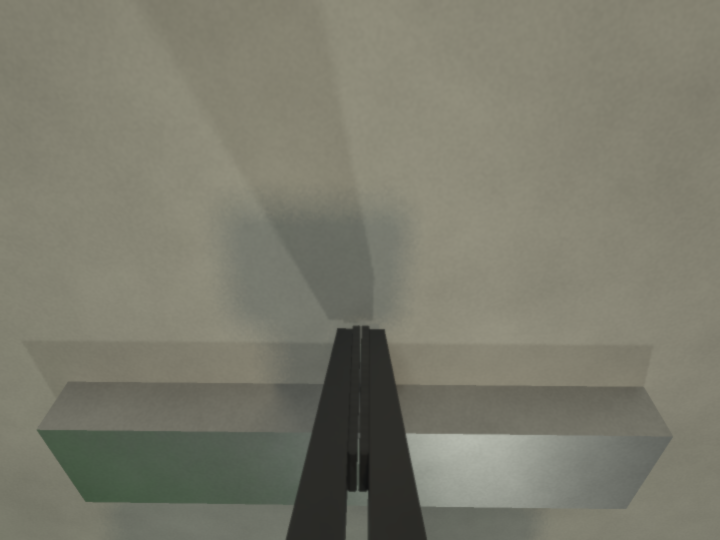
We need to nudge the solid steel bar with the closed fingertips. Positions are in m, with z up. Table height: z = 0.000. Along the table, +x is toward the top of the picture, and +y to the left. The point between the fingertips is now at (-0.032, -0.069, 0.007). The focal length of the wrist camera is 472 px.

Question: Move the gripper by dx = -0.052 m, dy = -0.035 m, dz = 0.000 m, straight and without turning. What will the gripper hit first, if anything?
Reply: The solid steel bar

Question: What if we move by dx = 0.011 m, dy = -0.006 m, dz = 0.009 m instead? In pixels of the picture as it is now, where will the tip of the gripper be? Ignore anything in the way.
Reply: (387, 336)
